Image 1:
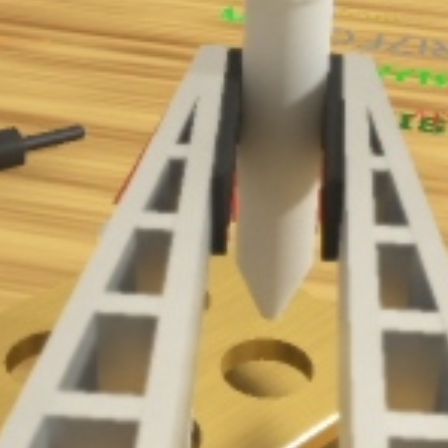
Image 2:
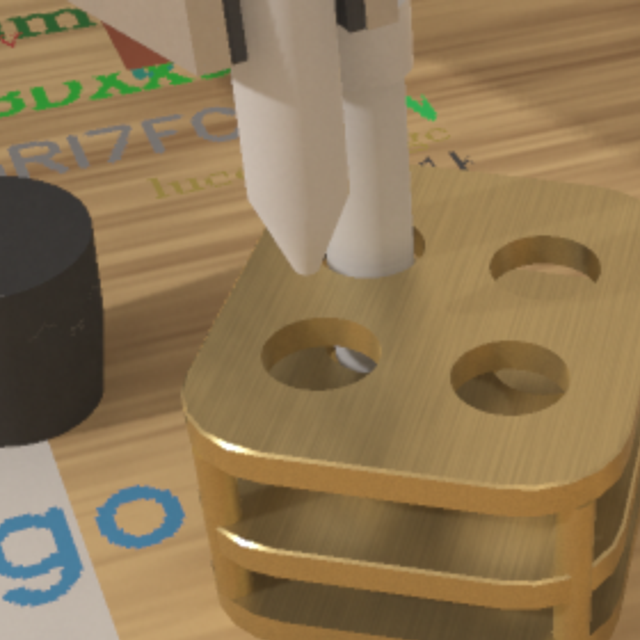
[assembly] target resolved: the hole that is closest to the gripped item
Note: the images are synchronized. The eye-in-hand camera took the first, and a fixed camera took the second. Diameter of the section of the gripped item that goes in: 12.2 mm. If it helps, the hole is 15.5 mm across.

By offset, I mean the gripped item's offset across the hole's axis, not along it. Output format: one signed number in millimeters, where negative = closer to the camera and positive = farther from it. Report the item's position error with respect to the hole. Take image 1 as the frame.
-1.6
